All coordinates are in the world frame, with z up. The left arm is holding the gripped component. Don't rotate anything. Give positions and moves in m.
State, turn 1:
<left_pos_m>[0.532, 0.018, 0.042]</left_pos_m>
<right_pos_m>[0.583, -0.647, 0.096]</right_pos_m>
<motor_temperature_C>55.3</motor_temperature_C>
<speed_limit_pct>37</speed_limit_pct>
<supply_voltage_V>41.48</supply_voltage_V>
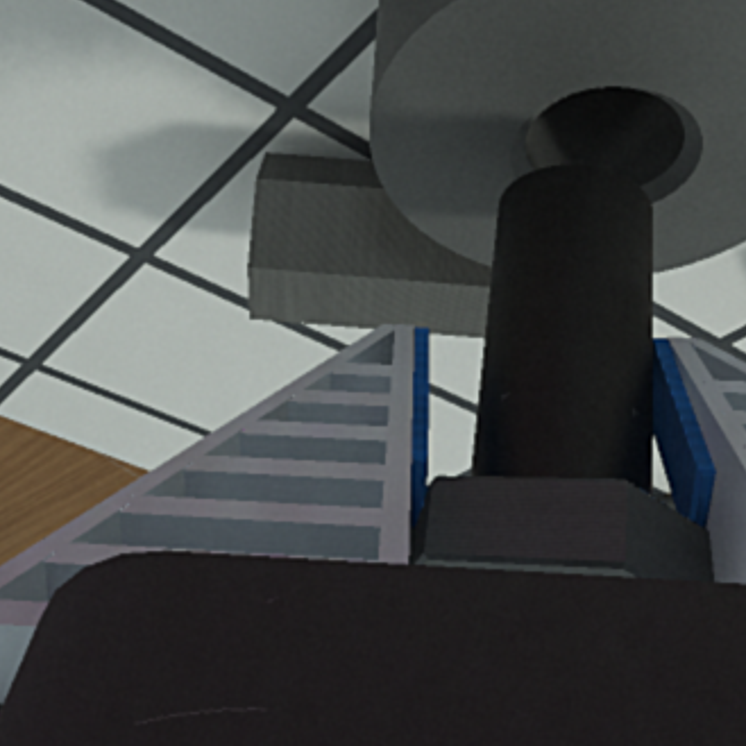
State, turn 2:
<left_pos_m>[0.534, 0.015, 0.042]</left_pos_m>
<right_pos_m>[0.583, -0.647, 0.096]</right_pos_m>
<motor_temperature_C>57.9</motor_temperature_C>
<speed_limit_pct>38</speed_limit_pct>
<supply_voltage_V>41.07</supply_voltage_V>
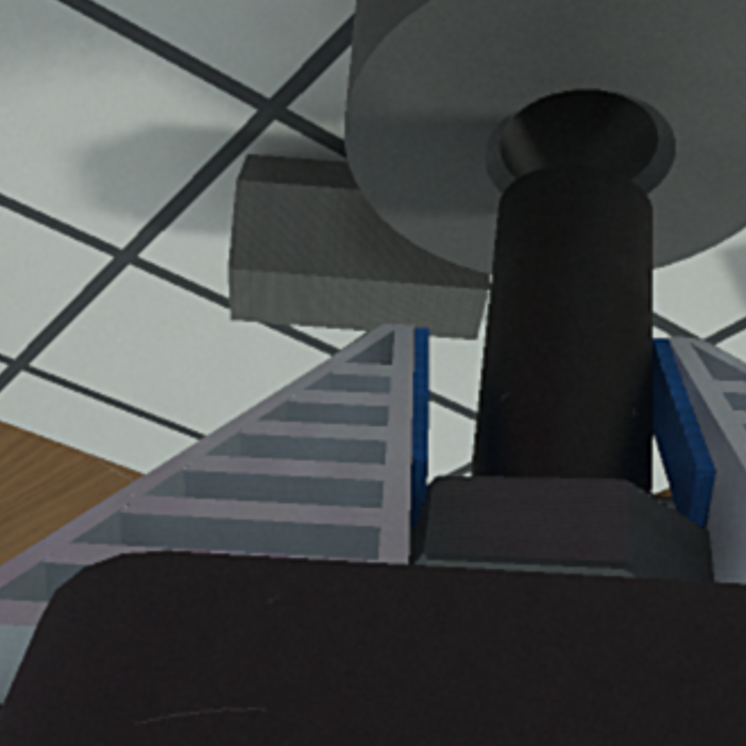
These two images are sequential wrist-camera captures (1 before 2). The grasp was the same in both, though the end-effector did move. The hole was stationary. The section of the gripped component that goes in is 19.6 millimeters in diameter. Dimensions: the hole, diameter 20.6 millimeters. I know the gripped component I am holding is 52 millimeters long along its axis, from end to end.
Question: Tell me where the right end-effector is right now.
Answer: [0.583, -0.647, 0.096]
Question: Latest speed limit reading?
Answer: 38%
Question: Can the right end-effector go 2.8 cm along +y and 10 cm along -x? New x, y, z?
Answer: [0.483, -0.619, 0.096]
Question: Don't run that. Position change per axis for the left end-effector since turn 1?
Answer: [0.002, -0.003, 0.000]
